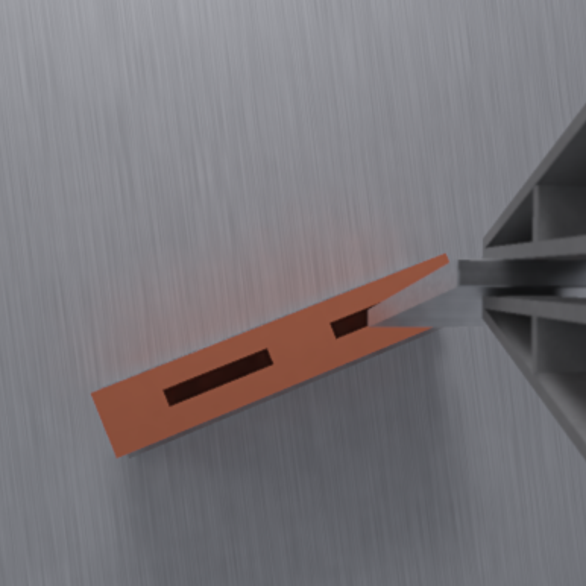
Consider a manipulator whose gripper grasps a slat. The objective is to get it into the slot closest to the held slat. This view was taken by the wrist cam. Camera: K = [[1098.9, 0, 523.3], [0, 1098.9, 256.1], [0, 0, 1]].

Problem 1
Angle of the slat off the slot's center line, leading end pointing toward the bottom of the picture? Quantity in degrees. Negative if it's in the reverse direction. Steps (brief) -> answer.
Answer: Leading end at (429, 318)
50 mm back along its center line: (481, 299)
If it were straight, that would be at (481, 299)
The difference has a component of 0.0 px toward the top of the picture
At about 5.97 px/mm, that's 0.0 / 5.97 = 0.0 mm
Its rear end leans asin(0.0 / 50) = 0° that way
So: 0

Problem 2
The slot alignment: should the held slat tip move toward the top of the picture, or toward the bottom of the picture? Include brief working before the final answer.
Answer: Leading end at (429, 318), slot at (381, 311)
Gap along the axis ≈ 51.9 mm
Pushed straight in, it lands at (393, 331)
Its miss has a component of 19.4 px toward the bottom of the picture
Scale that way ≈ 3.91 px/mm
Offset = 19.4 / 3.91 = 5.0 mm
So: Up

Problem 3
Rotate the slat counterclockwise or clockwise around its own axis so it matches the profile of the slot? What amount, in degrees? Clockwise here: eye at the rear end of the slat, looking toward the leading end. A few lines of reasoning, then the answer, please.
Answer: Across its leading end, its midline runs from (429, 309) to (429, 326)
Matched to the slot, that would run from (425, 310) to (432, 326)
So it's rolled about 22° clockwise
So: Counterclockwise, 22 degrees

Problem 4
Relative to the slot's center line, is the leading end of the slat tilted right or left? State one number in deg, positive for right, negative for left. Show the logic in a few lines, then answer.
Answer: Leading end at (429, 318)
50 mm back along its center line: (481, 299)
If it were straight, that would be at (481, 299)
The difference has a component of 0.0 px left
At about 5.85 px/mm, that's 0.0 / 5.85 = 0.0 mm
Its rear end leans asin(0.0 / 50) = 0° that way
So: 0
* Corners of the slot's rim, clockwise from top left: (329, 322), (425, 284), (431, 300), (336, 339)
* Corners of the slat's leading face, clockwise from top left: (368, 309), (488, 309), (488, 326), (368, 327)
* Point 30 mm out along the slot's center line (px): (398, 302)
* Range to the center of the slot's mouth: 28.4 cm
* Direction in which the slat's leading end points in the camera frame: [-0.26, 0.12, 0.96]
